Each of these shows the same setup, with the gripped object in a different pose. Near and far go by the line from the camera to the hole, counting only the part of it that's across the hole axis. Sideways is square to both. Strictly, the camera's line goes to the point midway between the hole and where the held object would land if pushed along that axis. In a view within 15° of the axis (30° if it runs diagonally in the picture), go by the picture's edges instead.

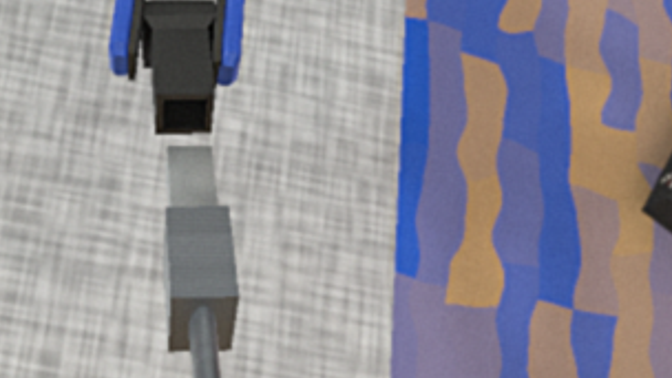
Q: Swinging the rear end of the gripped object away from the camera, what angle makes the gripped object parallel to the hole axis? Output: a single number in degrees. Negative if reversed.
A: 0
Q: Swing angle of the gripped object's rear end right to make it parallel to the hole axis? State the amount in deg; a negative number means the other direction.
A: 0
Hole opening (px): [184, 114]

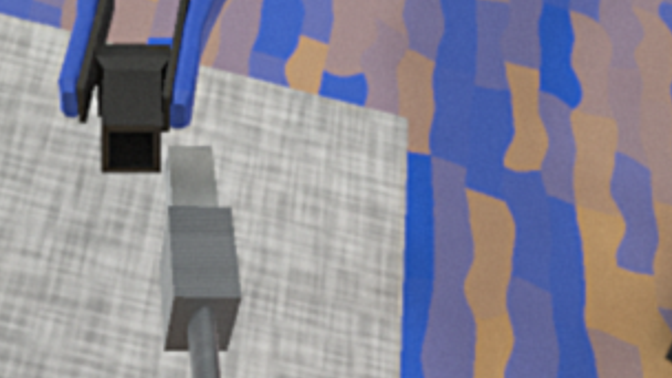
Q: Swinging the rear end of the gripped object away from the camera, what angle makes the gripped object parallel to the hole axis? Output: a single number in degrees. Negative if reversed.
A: -11
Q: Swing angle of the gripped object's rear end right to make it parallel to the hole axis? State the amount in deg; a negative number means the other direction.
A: -2
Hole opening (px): [131, 149]

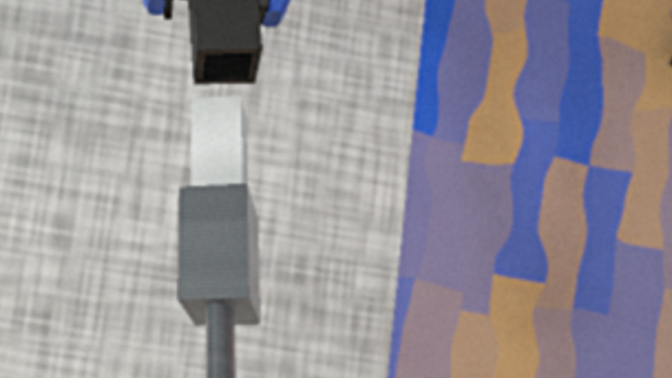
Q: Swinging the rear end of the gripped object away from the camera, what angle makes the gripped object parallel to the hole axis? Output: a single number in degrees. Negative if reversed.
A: -5
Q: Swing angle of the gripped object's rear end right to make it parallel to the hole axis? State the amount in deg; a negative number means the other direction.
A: 4
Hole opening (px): [227, 67]

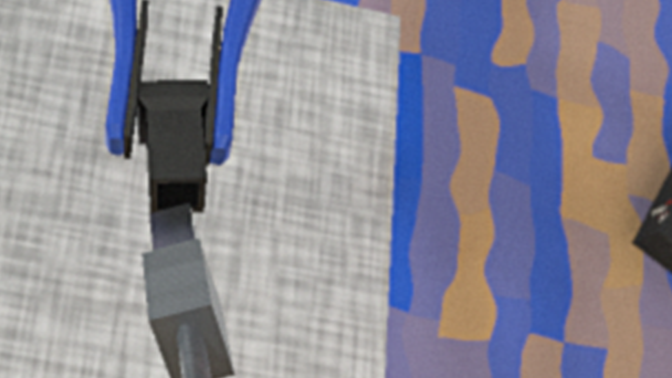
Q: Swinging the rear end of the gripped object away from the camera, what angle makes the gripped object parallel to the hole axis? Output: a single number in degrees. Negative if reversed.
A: 17
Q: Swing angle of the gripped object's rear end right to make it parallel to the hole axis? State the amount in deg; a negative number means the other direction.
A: -3
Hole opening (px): [178, 196]

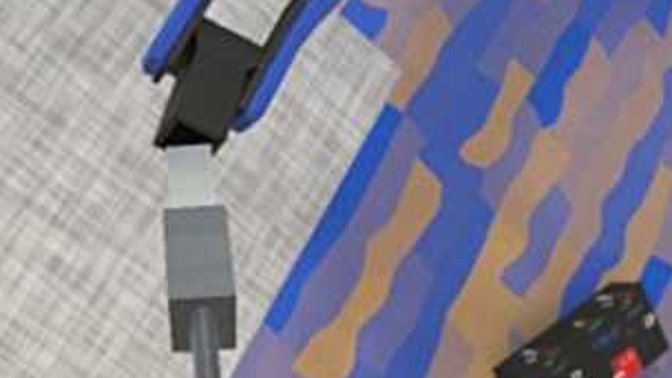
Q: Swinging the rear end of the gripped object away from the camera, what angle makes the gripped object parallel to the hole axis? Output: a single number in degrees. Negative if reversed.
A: 4
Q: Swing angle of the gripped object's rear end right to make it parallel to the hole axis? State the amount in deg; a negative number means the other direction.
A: -17
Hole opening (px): [188, 142]

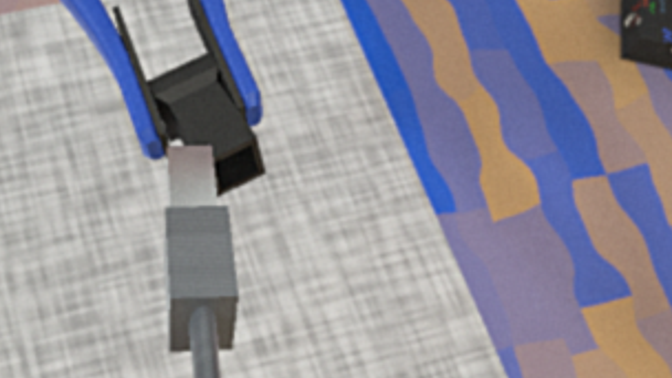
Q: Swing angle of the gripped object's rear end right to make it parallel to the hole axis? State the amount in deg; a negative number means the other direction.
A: 20
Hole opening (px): [236, 167]

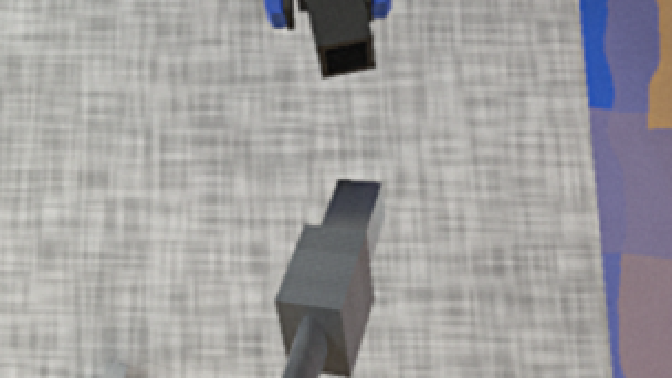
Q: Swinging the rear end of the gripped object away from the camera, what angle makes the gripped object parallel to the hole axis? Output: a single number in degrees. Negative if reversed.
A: 22
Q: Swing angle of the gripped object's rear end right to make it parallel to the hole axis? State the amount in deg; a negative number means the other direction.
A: 21
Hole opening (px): [346, 57]

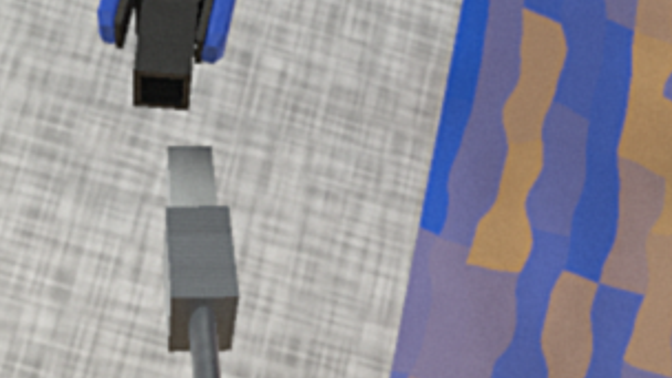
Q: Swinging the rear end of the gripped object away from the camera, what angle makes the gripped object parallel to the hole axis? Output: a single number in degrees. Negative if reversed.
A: 7
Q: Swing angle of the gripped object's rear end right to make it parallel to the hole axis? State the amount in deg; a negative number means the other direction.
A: -7
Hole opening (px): [161, 91]
